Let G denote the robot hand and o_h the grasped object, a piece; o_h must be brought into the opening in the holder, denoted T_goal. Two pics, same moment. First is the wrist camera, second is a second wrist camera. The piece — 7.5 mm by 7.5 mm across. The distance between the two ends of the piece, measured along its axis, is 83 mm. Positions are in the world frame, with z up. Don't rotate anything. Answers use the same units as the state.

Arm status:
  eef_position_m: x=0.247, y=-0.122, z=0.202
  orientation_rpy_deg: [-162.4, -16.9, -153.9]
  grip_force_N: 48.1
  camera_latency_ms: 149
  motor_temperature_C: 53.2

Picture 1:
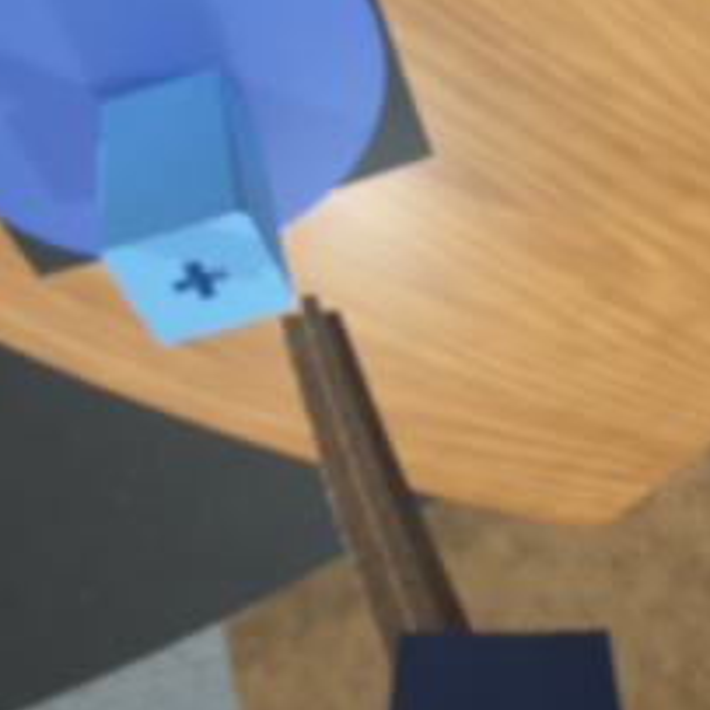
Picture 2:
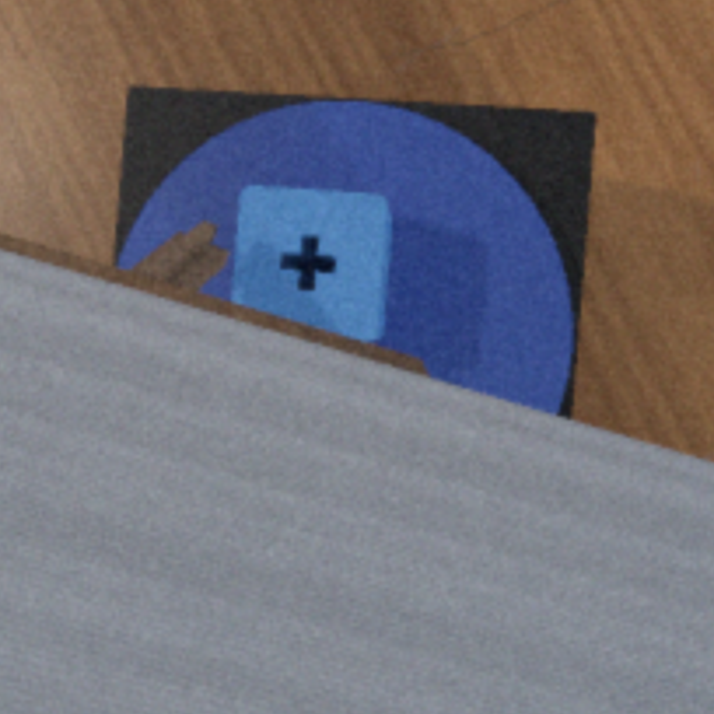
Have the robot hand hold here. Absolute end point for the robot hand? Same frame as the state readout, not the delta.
x=0.247, y=-0.122, z=0.202
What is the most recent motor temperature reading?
53.2 C
